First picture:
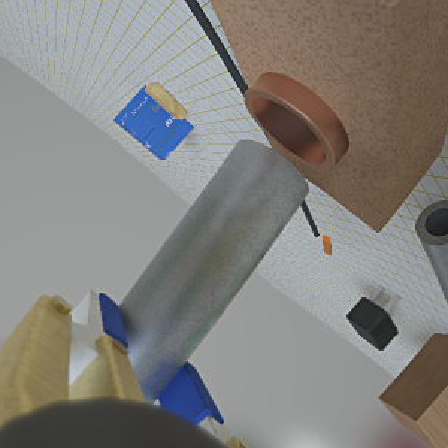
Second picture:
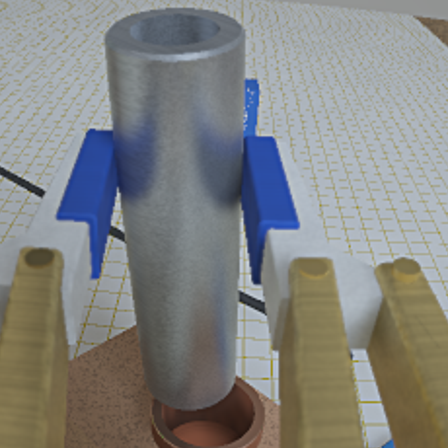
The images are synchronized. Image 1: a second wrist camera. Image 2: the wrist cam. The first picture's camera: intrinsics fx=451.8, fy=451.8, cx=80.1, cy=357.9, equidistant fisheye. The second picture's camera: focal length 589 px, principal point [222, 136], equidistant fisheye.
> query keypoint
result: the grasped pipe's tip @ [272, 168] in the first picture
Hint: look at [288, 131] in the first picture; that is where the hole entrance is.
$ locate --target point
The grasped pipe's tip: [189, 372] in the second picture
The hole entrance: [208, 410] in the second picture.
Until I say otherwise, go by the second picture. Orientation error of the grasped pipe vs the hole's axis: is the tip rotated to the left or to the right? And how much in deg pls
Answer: 3 degrees right
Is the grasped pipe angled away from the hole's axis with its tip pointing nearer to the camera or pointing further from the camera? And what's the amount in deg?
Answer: 6 degrees further
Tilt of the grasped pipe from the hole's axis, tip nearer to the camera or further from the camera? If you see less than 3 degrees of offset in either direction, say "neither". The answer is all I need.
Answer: further
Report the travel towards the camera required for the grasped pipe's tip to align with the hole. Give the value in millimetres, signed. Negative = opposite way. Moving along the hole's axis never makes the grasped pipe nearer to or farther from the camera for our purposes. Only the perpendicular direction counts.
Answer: 5.9
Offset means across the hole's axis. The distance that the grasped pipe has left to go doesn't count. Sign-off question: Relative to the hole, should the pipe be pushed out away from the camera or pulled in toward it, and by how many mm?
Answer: In toward the camera, 5.9 mm
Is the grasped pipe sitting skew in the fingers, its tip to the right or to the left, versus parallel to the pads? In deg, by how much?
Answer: 4 degrees right
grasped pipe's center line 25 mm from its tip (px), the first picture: [230, 228]
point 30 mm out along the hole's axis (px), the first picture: [228, 199]
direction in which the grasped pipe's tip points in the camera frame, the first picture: [0.57, -0.79, -0.23]
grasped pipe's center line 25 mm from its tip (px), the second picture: [186, 318]
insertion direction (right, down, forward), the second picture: [-0.07, 0.90, 0.42]
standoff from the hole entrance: 10.6 mm
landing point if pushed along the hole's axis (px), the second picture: [188, 394]
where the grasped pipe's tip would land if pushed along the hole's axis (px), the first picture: [292, 145]
